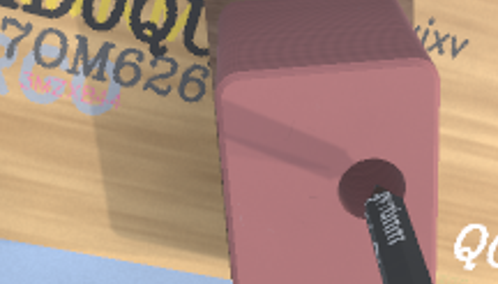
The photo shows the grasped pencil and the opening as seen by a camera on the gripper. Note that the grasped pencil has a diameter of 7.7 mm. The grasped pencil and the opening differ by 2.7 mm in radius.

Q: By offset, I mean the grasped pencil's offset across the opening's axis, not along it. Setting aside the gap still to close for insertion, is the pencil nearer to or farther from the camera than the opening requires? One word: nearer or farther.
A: nearer

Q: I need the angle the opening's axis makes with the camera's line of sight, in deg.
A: 27°

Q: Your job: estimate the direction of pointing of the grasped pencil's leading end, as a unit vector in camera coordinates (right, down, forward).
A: [0.00, -0.48, 0.88]

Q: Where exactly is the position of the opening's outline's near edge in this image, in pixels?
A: (362, 160)

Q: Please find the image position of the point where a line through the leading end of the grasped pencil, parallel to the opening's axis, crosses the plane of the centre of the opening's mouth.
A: (375, 180)

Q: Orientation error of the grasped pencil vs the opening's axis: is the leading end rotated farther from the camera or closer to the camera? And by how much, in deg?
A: 0°

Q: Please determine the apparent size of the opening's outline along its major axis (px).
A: 69 px

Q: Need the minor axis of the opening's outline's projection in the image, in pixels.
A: 60 px

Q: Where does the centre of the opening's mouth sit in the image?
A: (371, 189)

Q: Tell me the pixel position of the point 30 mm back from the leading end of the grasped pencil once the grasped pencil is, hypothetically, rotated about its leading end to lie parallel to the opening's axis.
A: (402, 267)

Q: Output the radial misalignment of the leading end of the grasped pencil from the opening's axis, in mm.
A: 2 mm
